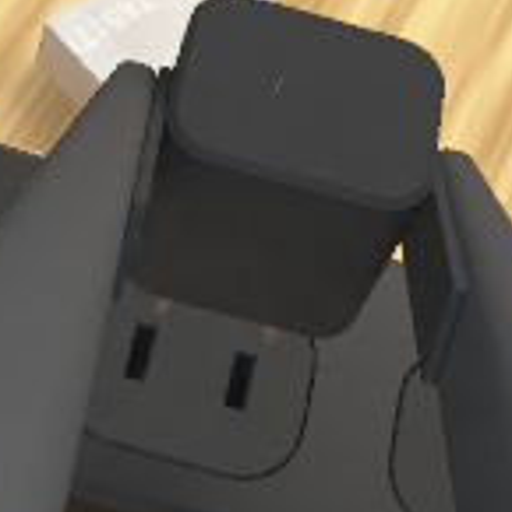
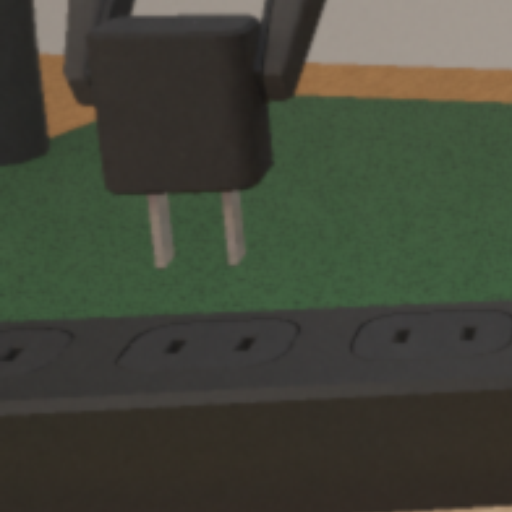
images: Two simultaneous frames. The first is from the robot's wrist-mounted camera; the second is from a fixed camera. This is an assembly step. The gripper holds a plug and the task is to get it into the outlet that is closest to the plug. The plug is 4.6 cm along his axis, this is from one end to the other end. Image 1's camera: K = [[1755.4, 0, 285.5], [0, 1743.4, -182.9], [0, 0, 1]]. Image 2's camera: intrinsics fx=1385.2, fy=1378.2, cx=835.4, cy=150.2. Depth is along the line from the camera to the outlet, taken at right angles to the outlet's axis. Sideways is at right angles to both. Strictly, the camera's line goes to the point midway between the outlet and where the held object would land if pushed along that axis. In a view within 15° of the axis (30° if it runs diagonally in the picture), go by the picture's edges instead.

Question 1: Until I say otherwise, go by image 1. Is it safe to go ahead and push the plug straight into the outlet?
Yes. It's lined up and straight, so guide it straight in.
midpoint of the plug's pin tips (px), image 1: (217, 304)
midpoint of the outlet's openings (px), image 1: (190, 365)
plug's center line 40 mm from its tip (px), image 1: (298, 123)
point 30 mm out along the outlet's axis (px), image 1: (241, 250)
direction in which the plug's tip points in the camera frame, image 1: [-0.23, 0.65, 0.72]
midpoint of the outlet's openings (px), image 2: (210, 344)
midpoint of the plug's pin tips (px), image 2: (201, 262)
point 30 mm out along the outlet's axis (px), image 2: (194, 194)
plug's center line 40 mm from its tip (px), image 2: (178, 53)
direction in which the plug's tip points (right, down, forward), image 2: [-0.02, 0.97, 0.26]
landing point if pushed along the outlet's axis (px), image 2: (210, 344)
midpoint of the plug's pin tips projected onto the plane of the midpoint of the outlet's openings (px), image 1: (190, 365)
